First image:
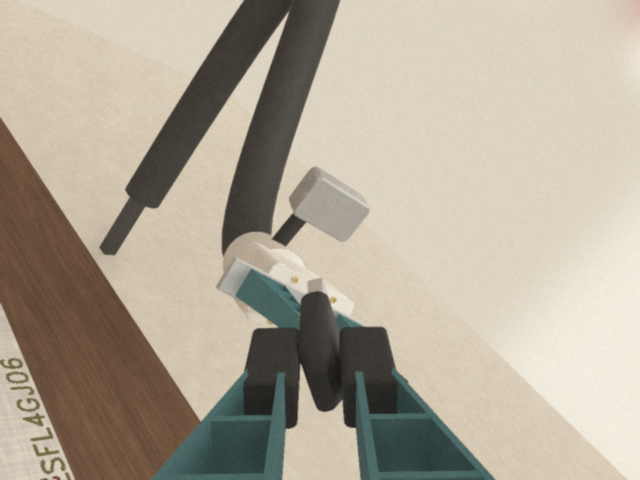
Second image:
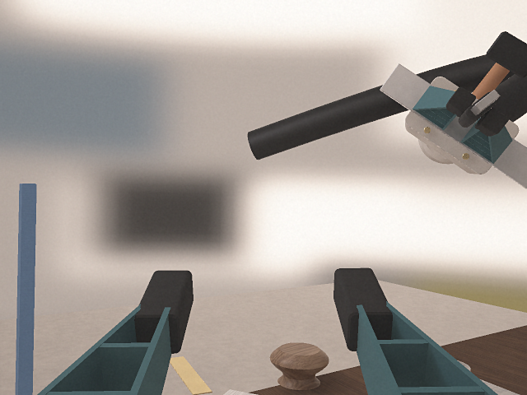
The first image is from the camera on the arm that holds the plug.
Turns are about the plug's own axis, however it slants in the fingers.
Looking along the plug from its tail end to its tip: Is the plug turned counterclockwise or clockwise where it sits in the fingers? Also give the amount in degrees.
Counterclockwise, 14 degrees
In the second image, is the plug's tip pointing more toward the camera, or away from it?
Toward
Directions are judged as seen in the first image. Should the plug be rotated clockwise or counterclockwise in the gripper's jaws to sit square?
Clockwise
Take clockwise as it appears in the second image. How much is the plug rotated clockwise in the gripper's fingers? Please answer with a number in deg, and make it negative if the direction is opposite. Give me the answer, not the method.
+14
